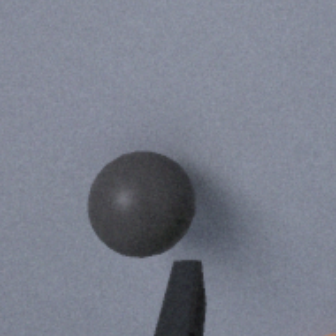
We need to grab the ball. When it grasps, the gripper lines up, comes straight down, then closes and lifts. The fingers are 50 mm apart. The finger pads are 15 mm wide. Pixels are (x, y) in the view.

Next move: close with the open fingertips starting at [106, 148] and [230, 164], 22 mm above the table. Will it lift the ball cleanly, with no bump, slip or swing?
No.
